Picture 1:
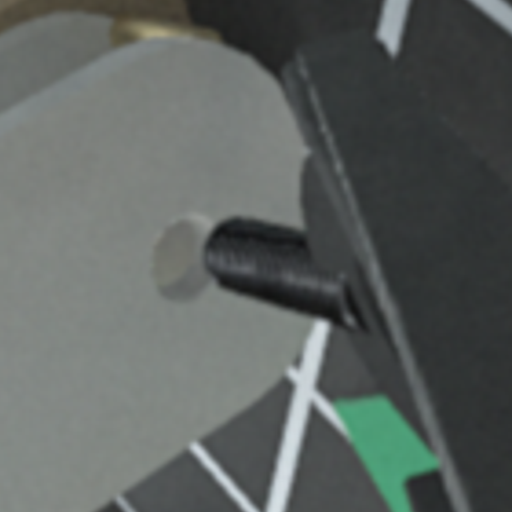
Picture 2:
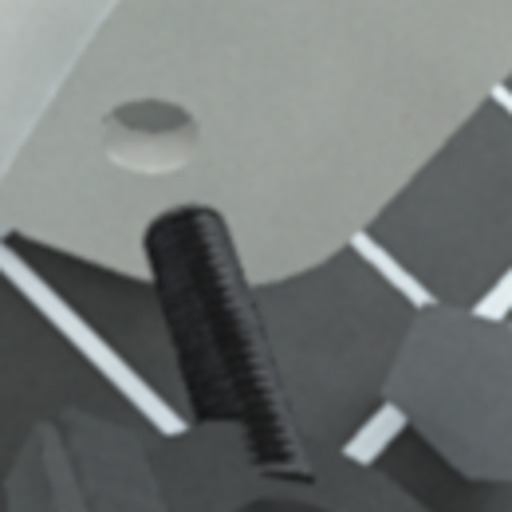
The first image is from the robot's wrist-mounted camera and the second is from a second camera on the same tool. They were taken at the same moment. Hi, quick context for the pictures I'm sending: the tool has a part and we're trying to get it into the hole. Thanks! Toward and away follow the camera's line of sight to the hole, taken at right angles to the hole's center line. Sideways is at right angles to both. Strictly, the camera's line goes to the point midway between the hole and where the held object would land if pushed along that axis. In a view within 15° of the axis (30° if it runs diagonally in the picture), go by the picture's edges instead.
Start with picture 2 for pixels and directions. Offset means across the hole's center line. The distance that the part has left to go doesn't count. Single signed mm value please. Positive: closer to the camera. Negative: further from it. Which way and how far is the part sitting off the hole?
-1.5
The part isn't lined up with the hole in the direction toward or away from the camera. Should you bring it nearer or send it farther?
Nearer
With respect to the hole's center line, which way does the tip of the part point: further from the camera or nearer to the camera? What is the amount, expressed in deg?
1° further
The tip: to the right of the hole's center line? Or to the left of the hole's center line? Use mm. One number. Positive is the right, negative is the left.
+3.4
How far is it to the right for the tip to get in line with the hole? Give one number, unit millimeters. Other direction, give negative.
-3.4
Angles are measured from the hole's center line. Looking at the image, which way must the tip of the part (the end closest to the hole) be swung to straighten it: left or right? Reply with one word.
right
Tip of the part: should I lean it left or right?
Right.
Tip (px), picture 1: (236, 253)
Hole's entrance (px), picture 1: (188, 258)
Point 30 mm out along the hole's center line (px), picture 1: (373, 336)
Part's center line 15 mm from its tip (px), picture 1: (302, 271)
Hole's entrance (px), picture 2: (150, 136)
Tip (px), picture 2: (183, 231)
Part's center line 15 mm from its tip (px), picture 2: (223, 356)
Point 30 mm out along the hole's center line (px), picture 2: (136, 388)
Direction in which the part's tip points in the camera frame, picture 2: [-0.10, -0.69, 0.71]
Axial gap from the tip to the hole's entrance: 10.6 mm
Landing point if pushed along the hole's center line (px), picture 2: (186, 149)
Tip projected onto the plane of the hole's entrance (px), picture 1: (176, 229)
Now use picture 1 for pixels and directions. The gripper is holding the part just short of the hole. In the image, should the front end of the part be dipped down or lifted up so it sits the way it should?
up
